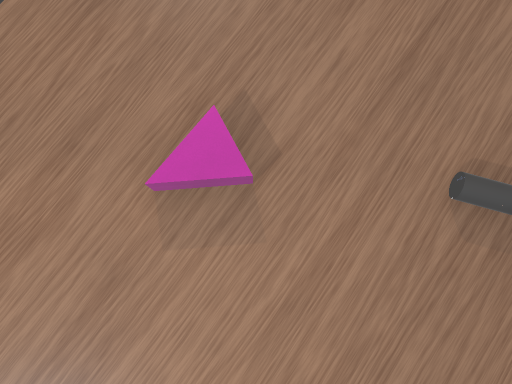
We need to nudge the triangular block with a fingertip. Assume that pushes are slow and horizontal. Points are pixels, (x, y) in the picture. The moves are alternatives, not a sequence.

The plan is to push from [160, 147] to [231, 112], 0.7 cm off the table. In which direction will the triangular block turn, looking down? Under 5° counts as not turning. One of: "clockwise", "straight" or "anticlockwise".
clockwise

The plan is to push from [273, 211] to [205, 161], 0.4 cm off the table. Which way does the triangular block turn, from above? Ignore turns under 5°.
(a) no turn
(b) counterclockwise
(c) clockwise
b

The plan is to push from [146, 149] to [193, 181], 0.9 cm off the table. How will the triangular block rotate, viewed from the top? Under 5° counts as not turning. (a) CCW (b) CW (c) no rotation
a

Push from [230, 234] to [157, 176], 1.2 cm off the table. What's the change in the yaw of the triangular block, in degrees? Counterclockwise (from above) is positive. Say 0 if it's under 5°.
-19

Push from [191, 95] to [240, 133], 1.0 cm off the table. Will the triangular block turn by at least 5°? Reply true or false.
true

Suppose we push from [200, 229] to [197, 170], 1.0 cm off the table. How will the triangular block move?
It slides, and turns clockwise by about 20° (seen from above).

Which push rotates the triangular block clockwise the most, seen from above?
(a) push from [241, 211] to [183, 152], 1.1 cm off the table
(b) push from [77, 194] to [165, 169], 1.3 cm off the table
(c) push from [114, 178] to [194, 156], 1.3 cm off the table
(a)
